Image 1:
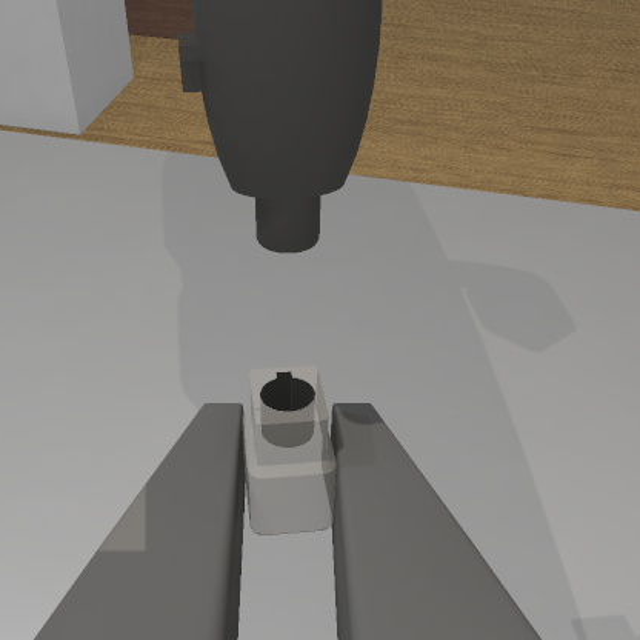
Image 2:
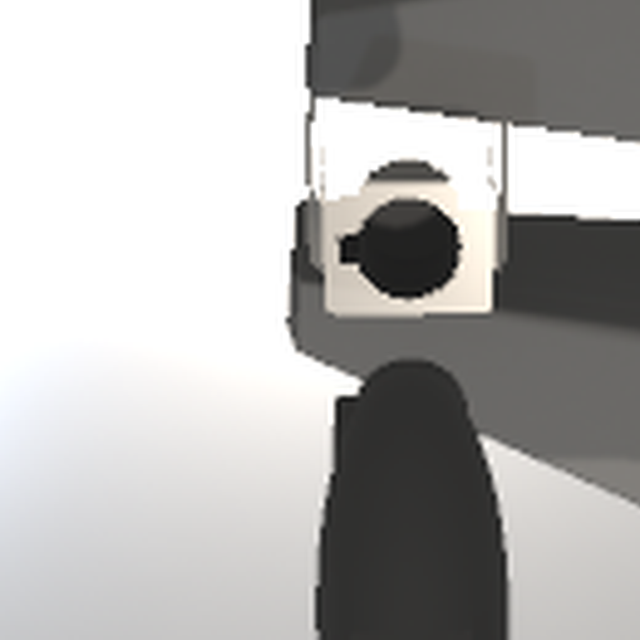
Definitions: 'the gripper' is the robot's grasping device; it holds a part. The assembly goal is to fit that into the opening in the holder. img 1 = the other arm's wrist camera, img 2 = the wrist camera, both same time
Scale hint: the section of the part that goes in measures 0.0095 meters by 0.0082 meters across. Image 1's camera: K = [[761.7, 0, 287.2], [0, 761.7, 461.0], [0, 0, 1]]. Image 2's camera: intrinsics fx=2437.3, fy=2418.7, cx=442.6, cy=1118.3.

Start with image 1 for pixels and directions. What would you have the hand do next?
It's lined up and straight, so slide it straight in.
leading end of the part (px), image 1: (287, 238)
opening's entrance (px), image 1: (287, 393)
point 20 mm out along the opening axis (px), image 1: (287, 276)
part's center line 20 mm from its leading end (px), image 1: (287, 72)
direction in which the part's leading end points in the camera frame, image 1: [0.00, 0.73, 0.69]
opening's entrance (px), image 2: (408, 249)
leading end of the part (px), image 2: (410, 408)
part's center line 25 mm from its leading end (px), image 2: (412, 599)
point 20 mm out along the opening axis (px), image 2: (409, 371)
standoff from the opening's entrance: 26 mm
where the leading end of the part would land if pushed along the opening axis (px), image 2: (408, 249)
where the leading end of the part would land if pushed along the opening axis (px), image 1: (287, 393)
